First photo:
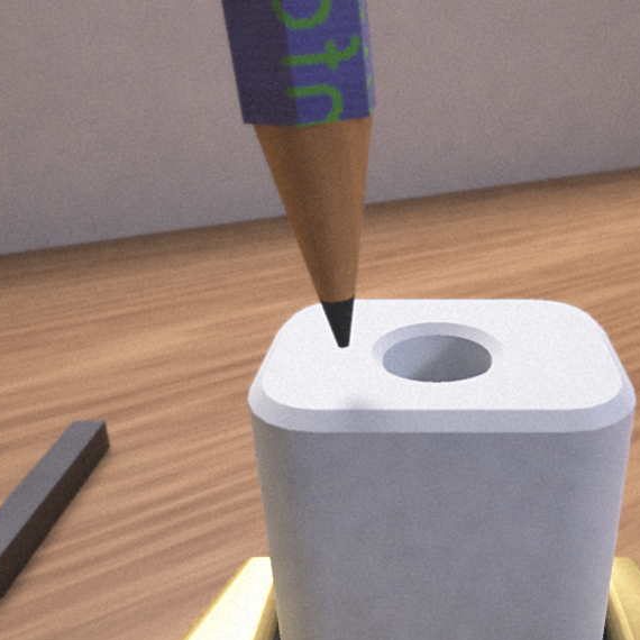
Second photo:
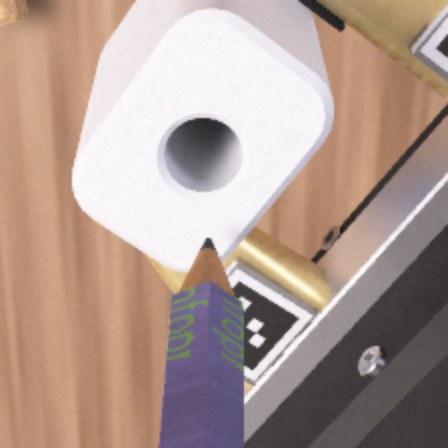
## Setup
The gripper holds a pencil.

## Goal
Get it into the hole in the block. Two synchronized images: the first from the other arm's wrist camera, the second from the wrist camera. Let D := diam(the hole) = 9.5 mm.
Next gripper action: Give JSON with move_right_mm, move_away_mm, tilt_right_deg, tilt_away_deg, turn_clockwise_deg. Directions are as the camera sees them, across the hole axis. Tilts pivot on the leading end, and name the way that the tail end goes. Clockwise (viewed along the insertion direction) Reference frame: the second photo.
{"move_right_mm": -0.7, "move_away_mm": -9.2, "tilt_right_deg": 1, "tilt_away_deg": -3, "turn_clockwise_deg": 0}
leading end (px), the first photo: [343, 345]
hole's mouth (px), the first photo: [437, 349]
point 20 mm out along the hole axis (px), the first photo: [436, 105]
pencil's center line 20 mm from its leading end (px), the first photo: [305, 62]
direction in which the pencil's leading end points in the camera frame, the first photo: [0.06, 0.90, 0.44]
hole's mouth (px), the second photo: [203, 158]
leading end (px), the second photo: [208, 240]
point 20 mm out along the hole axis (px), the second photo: [202, 230]
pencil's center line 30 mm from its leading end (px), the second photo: [202, 385]
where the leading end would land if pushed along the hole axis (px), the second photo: [208, 228]
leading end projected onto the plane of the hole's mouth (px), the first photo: [346, 385]
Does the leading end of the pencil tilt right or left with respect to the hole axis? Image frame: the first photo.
right
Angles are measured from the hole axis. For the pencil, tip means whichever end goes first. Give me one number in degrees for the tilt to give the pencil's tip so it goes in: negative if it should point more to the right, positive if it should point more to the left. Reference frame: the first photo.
+3°
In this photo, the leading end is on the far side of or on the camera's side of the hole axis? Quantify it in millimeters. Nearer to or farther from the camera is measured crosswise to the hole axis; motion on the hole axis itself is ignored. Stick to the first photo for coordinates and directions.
camera's side, 5 mm
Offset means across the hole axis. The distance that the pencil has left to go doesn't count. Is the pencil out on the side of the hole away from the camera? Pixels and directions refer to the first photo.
No
